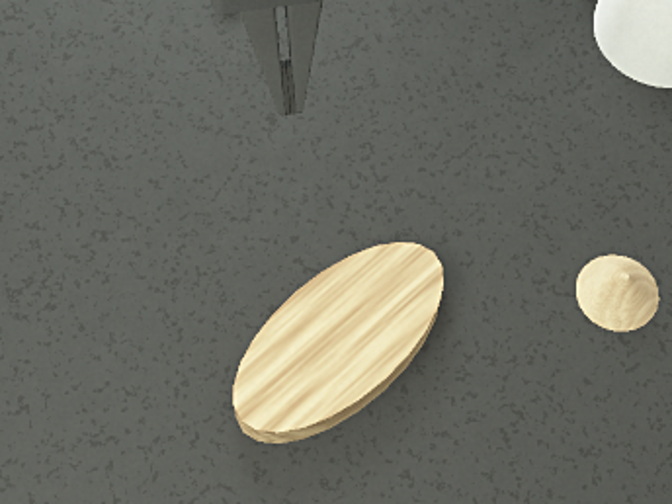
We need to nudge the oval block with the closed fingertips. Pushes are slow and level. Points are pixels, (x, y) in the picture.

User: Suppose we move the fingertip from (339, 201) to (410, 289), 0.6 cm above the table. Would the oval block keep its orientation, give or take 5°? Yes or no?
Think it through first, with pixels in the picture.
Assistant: In the picture, it goes mostly down.
The center of mass is at (340, 340).
The push's line passes right of the center of mass.
Pushing down, right of the center of mass, turns it clockwise.
Answer: No
